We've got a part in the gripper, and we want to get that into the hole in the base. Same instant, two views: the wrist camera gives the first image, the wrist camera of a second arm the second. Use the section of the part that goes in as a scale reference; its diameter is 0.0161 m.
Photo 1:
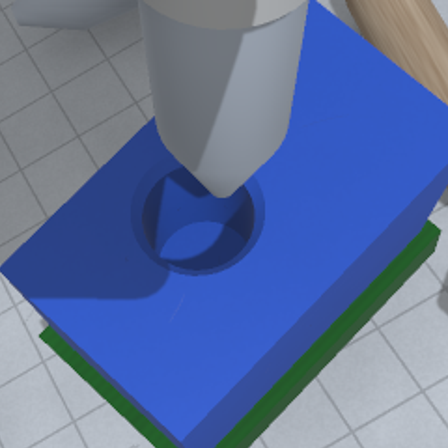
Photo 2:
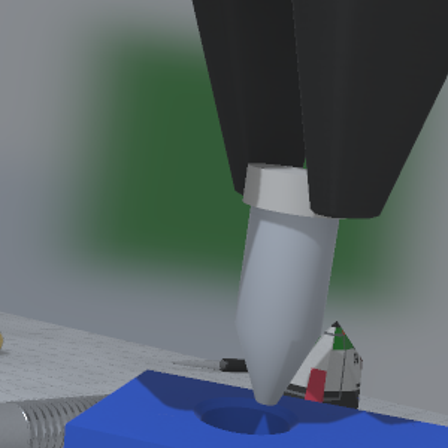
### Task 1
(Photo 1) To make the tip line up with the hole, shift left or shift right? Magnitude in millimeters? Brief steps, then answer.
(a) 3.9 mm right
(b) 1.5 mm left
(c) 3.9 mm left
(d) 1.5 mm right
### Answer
Tip at [221, 185], hole at [197, 211]
Gap along the axis ≈ 3.8 mm
Pushed straight in, it lands at [222, 199]
Its miss has a component of 26.3 px right
Scale that way ≈ 6.72 px/mm
Offset = 26.3 / 6.72 = 3.9 mm
So: c
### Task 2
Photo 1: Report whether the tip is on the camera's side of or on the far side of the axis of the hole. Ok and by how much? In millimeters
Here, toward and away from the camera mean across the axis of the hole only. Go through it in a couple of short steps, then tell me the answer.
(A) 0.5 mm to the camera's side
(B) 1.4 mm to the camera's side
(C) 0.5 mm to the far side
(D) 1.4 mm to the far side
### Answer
Photo 1: tip at [221, 185], hole at [197, 211]
Photo 2: tip at [266, 401], hole at [246, 414]
Let g be the gap along the axis, d the offset away from photo 1's camera, and s the offset to the right in photo 1
s ≈ 3.9 mm
In photo 1 it looks 3.0 mm out along the axis: 0.49 g + 0.87 d - 0.04 s = 3.0
In photo 2 it looks 2.9 mm out along the axis: 0.94 g + 0.19 d - 0.27 s = 2.9
Solving: g = 3.9 mm, d = 1.4 mm
So: D
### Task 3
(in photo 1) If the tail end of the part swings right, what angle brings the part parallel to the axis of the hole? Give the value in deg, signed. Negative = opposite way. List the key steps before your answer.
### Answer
Tip at [221, 185]
20 mm back along its center line: [222, 78]
If it were straight, that would be at [215, 83]
The difference has a component of 7.4 px right
At about 9.05 px/mm, that's 7.4 / 9.05 = 0.8 mm
Its tail end leans asin(0.8 / 20) = 2° that way, so its tip points left
So: -2
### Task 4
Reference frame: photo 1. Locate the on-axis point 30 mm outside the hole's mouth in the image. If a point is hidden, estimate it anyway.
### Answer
[175, 56]
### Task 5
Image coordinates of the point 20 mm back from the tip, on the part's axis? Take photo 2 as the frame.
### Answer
[282, 297]
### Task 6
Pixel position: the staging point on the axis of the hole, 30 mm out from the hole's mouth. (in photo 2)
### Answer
[261, 259]
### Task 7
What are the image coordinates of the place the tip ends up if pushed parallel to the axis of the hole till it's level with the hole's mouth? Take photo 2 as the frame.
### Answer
[264, 421]
